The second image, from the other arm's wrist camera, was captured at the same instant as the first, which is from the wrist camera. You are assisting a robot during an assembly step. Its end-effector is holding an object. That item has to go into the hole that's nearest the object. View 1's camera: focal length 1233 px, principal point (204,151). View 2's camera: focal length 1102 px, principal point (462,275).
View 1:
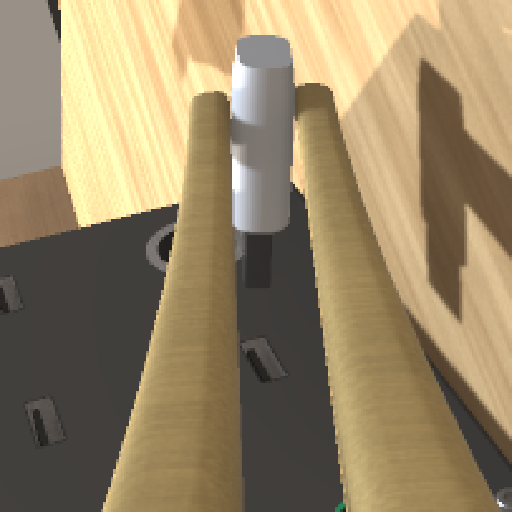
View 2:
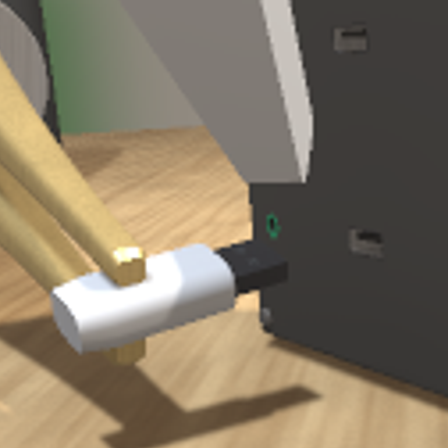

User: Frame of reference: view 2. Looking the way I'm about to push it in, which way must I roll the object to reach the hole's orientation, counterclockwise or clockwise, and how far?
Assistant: Counterclockwise, 18°.

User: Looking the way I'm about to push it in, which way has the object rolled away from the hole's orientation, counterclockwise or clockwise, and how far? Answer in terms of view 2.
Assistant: Clockwise, 18°.

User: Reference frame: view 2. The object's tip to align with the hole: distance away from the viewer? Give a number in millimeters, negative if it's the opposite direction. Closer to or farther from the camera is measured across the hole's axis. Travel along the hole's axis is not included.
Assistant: -1

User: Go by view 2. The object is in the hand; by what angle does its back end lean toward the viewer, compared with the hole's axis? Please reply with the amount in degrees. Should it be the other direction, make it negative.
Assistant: -1
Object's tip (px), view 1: (256,269)
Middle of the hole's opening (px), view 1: (263,359)
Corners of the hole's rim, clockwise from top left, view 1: (240,343), (263,336), (286,375), (262,382)
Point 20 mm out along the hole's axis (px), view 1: (254,270)
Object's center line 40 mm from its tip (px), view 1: (264,59)
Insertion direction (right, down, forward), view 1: [0.10, 0.87, 0.49]
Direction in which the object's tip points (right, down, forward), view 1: [-0.01, 0.89, 0.46]
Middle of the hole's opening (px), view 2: (365,243)
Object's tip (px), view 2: (273,258)
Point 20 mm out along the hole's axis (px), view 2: (279,258)
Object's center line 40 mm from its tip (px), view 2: (73,319)
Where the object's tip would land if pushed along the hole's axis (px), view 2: (362,242)
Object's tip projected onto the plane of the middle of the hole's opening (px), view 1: (264,363)
